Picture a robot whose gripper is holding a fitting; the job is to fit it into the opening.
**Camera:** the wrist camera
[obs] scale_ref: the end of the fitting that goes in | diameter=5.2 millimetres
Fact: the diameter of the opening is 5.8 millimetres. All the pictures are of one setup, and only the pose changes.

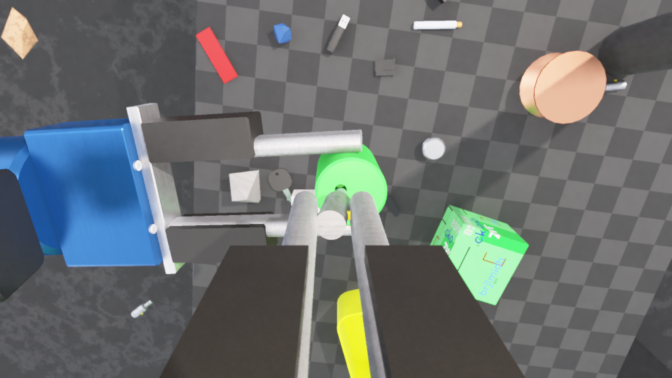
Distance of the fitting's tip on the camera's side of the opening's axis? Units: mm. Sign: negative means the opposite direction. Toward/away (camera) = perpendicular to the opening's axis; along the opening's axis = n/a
1.6
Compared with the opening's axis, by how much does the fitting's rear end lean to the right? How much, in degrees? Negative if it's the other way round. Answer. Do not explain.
-8
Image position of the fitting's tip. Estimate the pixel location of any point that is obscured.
(341, 193)
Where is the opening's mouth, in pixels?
(340, 190)

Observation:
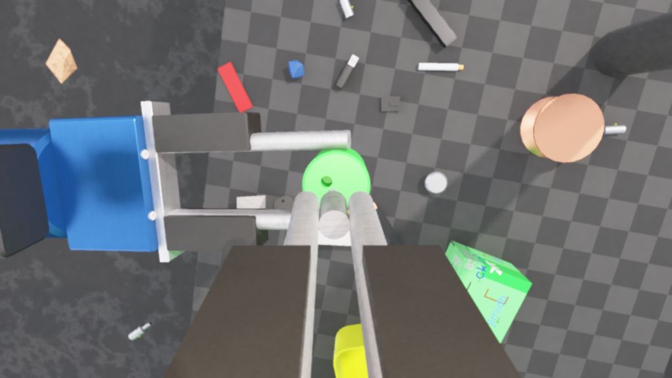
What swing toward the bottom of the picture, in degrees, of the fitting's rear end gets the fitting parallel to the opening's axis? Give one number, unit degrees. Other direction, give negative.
-8
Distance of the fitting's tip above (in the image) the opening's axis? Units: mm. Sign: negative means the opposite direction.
-1.6
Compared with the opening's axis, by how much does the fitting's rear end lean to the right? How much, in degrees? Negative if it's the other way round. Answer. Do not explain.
3
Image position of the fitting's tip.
(332, 193)
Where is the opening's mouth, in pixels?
(326, 181)

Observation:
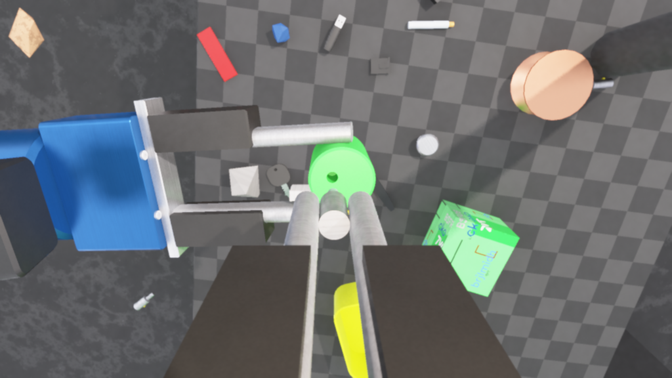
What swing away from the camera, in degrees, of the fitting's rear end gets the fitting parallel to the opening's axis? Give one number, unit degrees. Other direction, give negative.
0
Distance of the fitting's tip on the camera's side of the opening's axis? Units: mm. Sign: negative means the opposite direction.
0.0
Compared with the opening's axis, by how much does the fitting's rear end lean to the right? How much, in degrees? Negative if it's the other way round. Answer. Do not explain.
0
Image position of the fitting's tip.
(332, 193)
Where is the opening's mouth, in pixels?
(332, 177)

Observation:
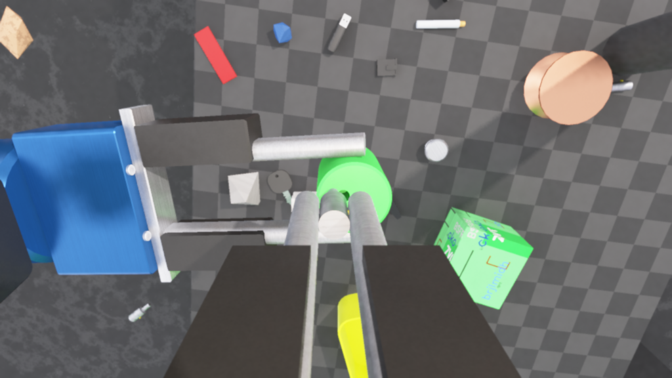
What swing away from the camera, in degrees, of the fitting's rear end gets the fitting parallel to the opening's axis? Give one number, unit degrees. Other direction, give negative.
0
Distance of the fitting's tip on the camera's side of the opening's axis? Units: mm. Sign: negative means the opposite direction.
1.9
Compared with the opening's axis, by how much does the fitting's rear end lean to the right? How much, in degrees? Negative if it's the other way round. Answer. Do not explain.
0
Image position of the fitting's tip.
(332, 193)
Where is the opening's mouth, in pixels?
(343, 196)

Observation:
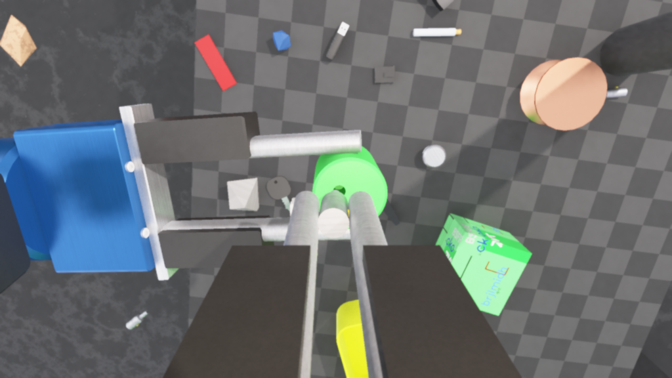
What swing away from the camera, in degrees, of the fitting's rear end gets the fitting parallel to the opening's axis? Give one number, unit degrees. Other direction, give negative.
1
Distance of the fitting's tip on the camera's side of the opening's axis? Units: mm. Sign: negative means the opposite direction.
-0.6
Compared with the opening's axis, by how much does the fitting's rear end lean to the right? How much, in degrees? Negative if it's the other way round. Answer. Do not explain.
-2
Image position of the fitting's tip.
(335, 195)
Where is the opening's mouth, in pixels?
(339, 191)
